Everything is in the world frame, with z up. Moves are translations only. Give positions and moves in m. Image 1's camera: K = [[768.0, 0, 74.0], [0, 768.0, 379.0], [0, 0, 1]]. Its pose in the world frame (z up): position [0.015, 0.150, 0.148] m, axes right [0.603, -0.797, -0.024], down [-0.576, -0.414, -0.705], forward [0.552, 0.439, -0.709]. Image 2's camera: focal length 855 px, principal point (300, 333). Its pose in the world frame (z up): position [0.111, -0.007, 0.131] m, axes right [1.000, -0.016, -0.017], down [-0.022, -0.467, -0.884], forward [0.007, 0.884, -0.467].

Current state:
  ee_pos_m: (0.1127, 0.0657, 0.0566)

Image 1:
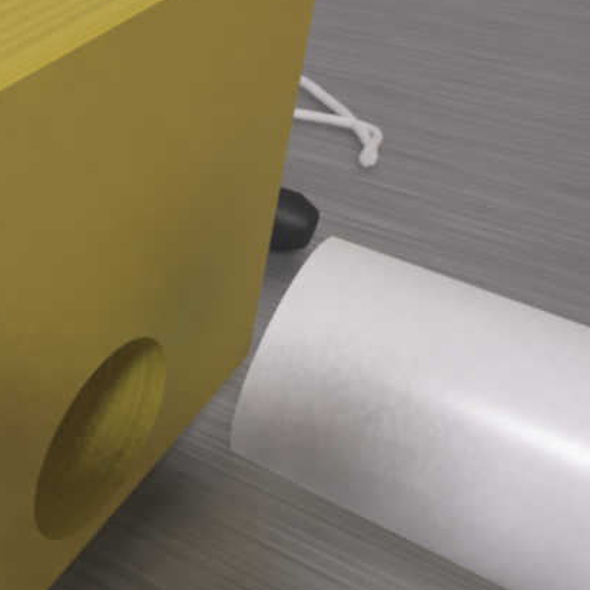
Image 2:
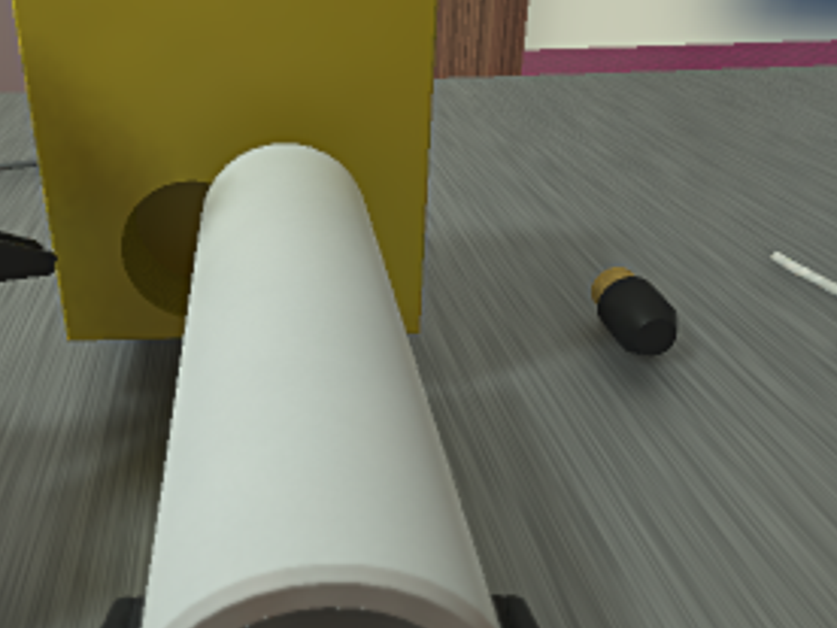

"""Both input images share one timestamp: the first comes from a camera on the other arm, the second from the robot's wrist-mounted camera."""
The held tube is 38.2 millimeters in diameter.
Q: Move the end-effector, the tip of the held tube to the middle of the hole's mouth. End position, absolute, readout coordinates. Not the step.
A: (0.0893, 0.0854, 0.0419)
